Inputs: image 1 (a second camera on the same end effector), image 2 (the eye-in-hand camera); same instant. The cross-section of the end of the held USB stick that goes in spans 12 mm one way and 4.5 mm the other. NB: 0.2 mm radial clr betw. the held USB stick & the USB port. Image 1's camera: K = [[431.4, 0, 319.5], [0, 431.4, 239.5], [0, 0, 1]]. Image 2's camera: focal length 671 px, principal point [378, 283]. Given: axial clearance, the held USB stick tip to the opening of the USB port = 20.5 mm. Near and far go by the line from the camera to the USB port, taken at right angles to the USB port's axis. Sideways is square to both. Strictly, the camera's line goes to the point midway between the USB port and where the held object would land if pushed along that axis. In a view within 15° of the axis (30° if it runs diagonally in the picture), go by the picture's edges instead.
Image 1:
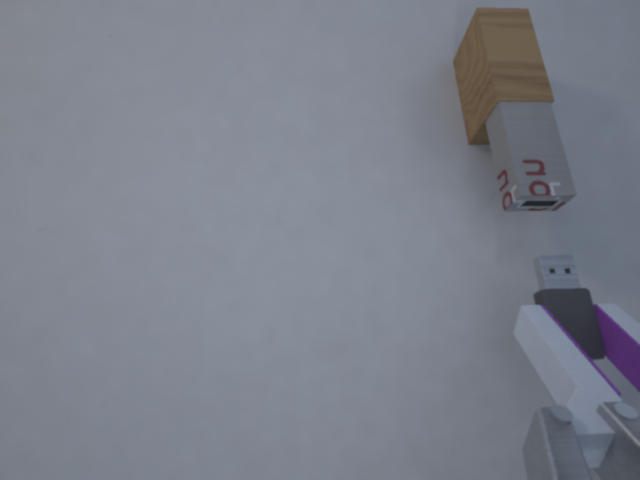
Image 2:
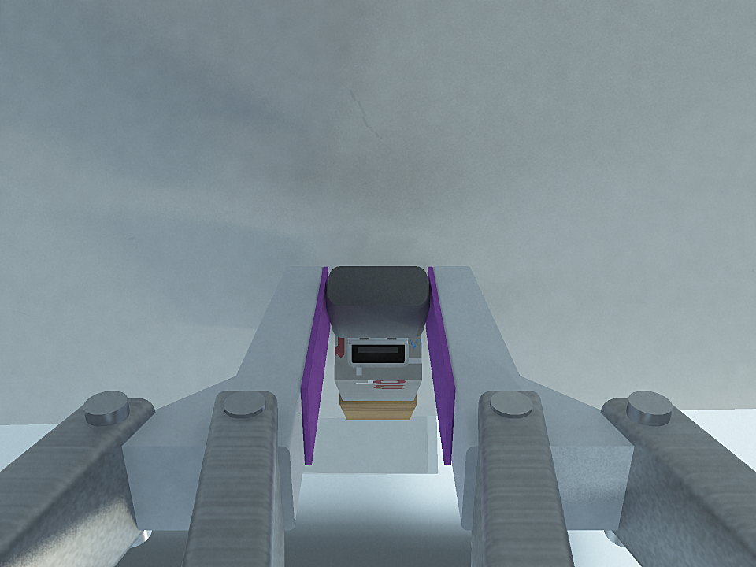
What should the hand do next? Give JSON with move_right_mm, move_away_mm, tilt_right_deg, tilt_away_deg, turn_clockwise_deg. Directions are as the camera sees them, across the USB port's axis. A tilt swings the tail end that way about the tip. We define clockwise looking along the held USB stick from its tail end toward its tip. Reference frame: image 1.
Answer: {"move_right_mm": 0.0, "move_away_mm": 0.0, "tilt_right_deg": 0, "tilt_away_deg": 0, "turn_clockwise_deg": 0}
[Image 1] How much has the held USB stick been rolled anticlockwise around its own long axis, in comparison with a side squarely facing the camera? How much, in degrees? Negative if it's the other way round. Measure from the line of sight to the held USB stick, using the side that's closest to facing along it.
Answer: -33
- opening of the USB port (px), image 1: [539, 203]
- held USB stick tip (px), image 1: [552, 257]
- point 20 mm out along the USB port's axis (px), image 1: [551, 255]
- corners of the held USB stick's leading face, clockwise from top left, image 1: [532, 259], [538, 255], [572, 254], [565, 258]
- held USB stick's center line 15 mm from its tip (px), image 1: [562, 299]
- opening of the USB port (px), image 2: [378, 352]
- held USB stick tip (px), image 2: [378, 333]
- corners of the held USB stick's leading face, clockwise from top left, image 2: [348, 323], [407, 323], [407, 344], [348, 344]
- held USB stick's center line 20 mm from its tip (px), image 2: [378, 309]
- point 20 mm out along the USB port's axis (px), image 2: [378, 334]
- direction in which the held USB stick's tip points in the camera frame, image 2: [0.00, 0.29, 0.96]
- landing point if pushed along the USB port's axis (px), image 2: [377, 352]
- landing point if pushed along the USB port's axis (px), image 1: [539, 203]
